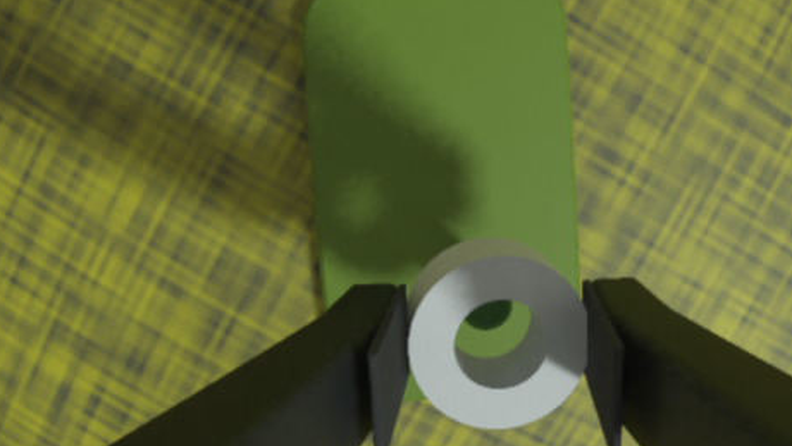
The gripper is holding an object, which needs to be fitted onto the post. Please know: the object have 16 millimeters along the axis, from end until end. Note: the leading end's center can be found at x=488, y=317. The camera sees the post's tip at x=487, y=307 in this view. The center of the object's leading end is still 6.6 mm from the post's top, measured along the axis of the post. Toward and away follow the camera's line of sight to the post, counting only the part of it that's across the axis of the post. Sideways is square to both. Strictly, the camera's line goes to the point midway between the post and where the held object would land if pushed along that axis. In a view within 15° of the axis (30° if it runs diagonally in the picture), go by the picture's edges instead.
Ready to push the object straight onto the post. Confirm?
Yes. It's lined up and straight, so guide it straight on.
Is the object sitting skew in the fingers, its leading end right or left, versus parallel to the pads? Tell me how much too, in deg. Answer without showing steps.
8° left
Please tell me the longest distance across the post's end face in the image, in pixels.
40
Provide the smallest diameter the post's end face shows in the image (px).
38
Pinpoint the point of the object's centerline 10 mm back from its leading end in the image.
x=496, y=334
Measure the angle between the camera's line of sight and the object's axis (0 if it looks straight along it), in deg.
18
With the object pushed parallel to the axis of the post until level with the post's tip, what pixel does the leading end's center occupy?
x=483, y=307
